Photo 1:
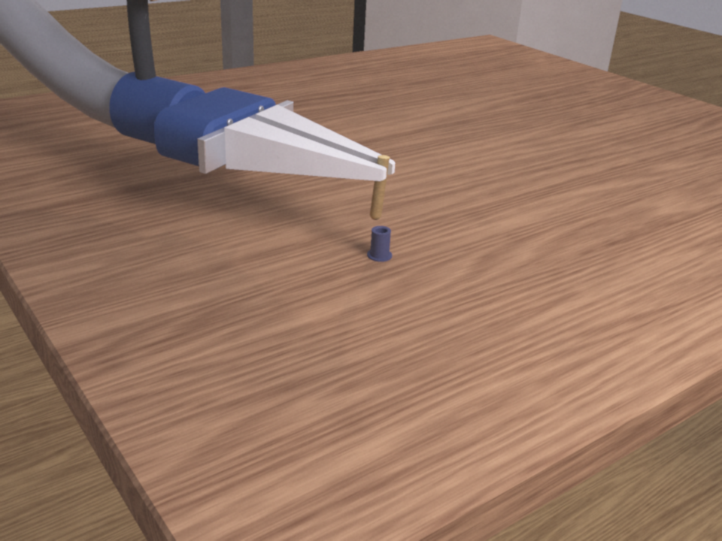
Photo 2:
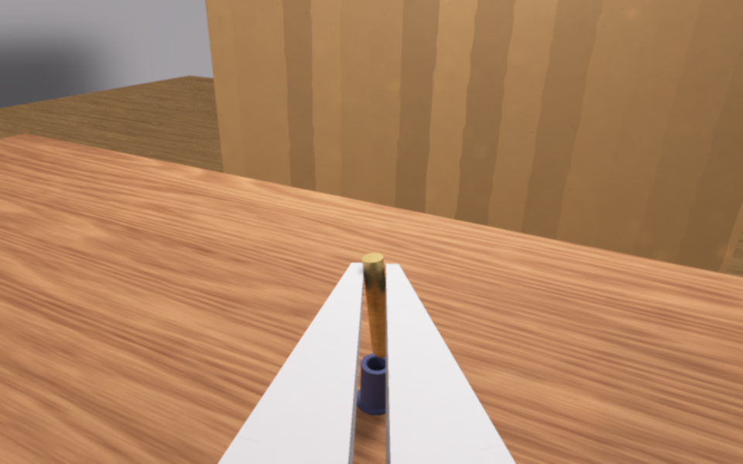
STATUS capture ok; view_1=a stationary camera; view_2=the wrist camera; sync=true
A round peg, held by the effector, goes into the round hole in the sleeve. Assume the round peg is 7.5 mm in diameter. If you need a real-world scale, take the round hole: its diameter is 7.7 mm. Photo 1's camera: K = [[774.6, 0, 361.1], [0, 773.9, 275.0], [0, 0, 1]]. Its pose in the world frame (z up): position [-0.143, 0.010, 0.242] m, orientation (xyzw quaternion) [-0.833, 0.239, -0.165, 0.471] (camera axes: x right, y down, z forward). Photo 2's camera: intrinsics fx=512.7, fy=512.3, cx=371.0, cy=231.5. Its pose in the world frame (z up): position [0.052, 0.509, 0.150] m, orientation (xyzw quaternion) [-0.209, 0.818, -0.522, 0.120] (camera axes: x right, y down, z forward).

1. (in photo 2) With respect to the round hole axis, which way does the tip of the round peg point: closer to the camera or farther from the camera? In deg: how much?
1.2 degrees closer
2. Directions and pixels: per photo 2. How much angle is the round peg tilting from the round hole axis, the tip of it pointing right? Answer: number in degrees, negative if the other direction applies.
6.5
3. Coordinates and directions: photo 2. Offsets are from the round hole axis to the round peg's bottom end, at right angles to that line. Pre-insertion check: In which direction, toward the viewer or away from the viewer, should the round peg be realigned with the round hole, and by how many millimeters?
Away from the viewer, 4.0 mm
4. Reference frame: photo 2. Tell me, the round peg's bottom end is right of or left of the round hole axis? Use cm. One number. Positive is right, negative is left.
0.21
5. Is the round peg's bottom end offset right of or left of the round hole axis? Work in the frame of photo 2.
right
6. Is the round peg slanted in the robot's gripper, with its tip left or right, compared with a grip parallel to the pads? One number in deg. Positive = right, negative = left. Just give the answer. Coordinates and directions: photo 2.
6.5
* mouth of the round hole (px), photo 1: (381, 230)
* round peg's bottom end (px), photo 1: (374, 219)
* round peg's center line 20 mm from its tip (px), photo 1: (379, 189)
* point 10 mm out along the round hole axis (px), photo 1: (382, 215)
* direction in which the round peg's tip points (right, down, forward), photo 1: [-0.12, 0.90, 0.42]
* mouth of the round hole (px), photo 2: (376, 363)
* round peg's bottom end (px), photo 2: (382, 355)
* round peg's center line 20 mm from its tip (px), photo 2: (377, 310)
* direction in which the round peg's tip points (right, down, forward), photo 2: [0.09, 0.91, 0.40]
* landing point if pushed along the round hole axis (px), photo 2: (381, 370)
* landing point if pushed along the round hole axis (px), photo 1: (374, 229)
